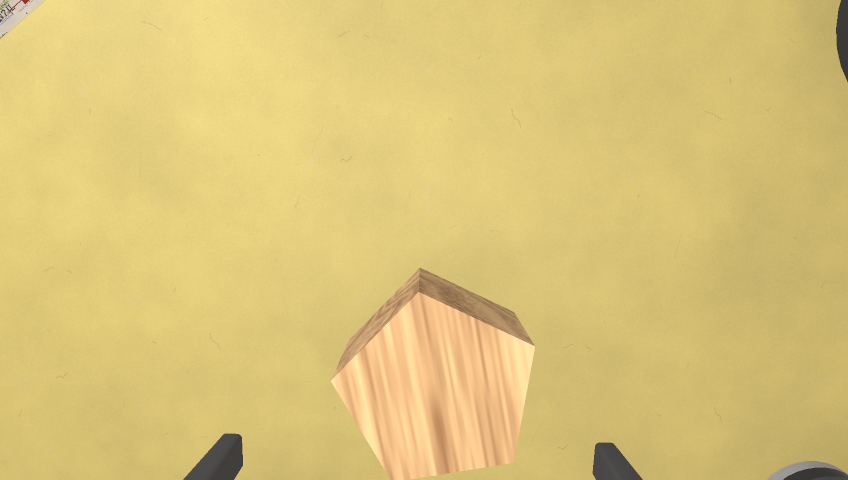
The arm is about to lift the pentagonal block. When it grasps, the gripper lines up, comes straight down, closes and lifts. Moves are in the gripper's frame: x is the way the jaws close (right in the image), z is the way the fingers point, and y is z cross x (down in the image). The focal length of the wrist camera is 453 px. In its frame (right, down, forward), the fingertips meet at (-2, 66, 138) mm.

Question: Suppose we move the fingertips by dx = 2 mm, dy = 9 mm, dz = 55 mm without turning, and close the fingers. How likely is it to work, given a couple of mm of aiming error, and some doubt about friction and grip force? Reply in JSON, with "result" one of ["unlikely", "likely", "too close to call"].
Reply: {"result": "likely"}

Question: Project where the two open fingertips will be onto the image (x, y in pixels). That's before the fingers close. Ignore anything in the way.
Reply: (298, 391) and (549, 397)

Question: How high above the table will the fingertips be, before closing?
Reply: 21 mm

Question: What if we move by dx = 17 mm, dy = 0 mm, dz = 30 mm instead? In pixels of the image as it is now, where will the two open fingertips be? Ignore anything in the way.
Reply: (320, 402) and (610, 409)

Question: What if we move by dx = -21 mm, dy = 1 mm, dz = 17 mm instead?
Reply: (200, 420) and (512, 427)

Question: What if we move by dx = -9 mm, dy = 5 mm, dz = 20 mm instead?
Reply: (239, 429) and (544, 436)

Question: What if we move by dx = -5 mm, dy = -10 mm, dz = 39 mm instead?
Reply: (269, 364) and (546, 370)

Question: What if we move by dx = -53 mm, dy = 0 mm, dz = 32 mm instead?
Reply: (135, 394) and (420, 401)
